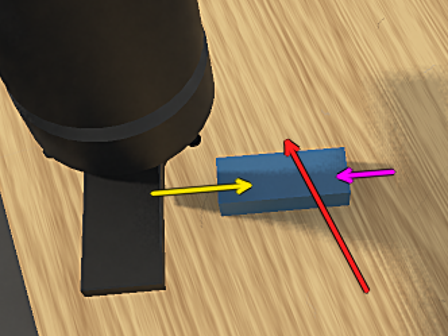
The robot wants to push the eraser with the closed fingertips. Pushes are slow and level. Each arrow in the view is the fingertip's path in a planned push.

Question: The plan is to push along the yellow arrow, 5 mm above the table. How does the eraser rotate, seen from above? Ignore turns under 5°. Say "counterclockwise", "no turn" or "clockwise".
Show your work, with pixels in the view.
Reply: The push goes from [152, 193] to [249, 185].
In the view, it goes mostly right.
The center of mass is at [282, 181].
The push's line passes through the center of mass.
Pushing right, through the center of mass, slides it with almost no turn.
Answer: no turn
